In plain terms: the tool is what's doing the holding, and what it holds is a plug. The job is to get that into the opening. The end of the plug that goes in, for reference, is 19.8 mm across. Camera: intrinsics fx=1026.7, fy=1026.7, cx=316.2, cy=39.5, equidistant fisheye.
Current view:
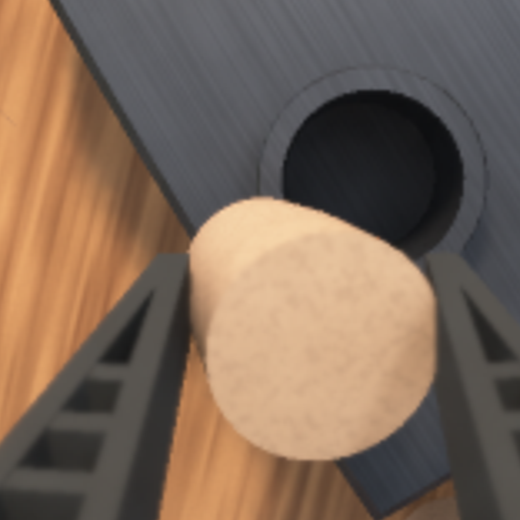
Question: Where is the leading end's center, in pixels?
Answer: (260,272)
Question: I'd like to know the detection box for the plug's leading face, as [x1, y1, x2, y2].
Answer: [184, 198, 332, 344]
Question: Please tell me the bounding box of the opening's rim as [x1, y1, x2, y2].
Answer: [282, 89, 463, 271]
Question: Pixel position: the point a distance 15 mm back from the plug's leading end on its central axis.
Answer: (292,310)
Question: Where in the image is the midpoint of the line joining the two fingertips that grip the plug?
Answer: (307,291)
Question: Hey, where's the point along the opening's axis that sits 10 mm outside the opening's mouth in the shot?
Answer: (379,182)
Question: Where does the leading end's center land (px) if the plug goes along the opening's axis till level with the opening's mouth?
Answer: (261,270)
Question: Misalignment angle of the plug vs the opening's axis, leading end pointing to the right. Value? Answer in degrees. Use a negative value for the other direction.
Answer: -14.6
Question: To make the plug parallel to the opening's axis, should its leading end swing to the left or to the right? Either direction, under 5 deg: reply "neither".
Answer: right
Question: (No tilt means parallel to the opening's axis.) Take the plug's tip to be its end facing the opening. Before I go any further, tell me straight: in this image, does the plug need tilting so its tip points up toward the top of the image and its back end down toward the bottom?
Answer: No
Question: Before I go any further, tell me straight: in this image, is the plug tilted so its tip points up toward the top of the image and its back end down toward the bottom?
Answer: Yes
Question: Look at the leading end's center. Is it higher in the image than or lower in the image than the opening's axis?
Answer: lower
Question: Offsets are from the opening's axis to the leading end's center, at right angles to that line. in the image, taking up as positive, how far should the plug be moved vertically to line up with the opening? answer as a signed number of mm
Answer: +10.2 mm
